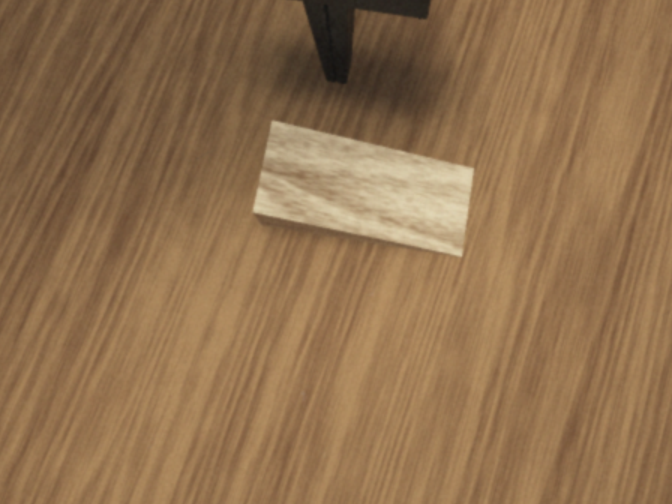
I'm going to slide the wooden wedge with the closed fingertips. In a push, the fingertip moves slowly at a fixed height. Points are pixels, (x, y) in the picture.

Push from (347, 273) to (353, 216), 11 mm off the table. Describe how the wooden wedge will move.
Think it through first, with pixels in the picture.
In the picture, it goes mostly up.
The center of mass is at (341, 188).
The push's line passes right of the center of mass.
Pushing up, right of the center of mass, turns it counterclockwise.
Answer: It slides, and turns counterclockwise by about 5° (seen from above).
